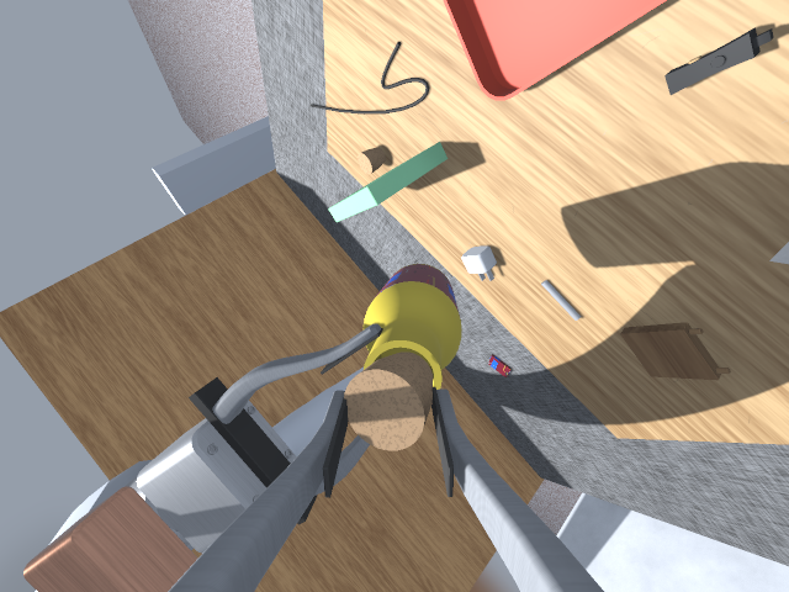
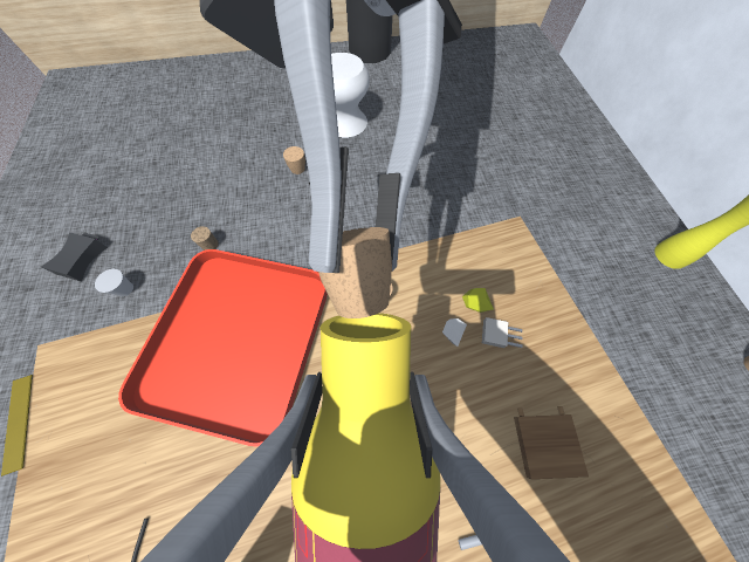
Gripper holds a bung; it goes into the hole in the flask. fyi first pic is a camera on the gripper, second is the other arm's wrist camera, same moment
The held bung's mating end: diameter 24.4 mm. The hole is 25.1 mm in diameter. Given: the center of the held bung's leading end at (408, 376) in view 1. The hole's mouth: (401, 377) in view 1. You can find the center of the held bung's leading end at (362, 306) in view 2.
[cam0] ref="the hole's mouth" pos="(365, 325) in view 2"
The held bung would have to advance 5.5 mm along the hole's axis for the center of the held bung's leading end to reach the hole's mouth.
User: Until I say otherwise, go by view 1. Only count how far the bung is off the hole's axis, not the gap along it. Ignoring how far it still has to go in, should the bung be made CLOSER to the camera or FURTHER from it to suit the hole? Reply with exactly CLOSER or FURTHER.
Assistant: FURTHER
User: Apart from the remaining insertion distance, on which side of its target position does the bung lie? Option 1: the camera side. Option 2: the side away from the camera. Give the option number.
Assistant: 1
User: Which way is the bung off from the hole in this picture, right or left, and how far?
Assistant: Right, 2.3 mm
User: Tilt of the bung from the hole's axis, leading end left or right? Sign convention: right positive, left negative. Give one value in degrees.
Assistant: 13
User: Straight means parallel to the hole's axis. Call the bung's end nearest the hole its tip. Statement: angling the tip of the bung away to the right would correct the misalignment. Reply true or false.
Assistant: false
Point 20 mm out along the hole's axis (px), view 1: (395, 406)
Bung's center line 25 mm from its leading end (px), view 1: (382, 410)
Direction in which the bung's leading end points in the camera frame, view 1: [0.35, -0.18, 0.92]
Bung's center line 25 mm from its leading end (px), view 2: (349, 237)
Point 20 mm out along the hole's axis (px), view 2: (365, 267)
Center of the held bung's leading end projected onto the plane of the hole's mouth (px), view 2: (363, 321)
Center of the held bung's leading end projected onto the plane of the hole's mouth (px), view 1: (409, 369)
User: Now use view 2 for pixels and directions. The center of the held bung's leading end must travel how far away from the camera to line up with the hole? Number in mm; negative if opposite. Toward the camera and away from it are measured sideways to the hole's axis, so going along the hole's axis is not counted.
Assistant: -4.6
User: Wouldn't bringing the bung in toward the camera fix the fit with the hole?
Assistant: Yes
